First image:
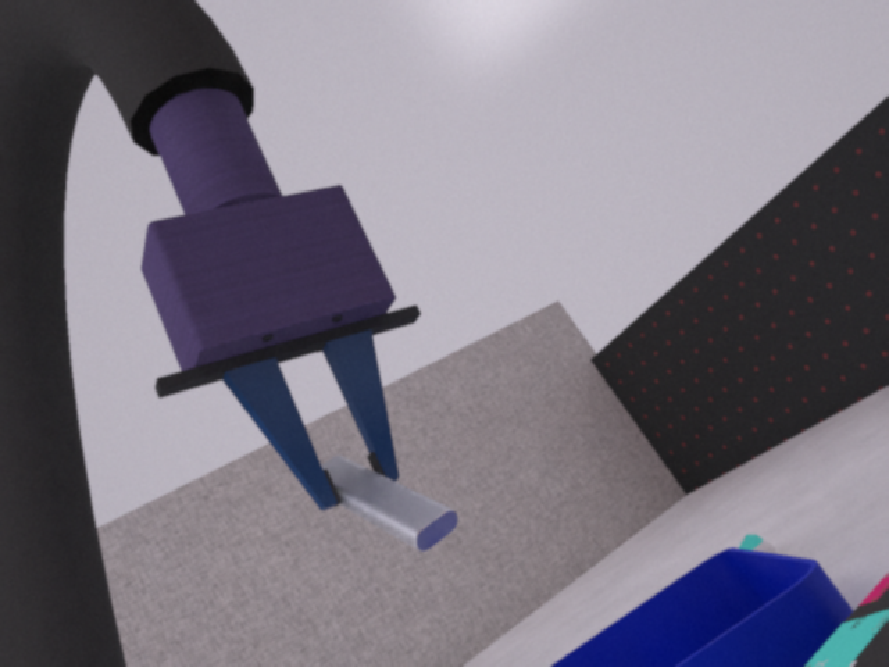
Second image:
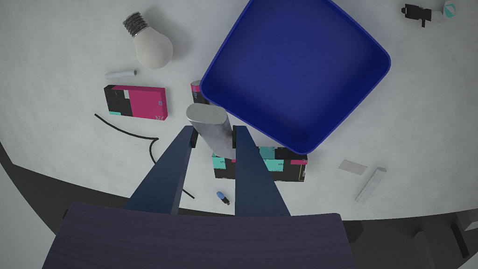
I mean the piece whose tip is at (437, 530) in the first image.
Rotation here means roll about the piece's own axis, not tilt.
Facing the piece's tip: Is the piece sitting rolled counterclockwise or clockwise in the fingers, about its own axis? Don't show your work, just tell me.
counterclockwise
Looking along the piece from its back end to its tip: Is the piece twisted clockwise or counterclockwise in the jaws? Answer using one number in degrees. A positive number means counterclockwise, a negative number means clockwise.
-12
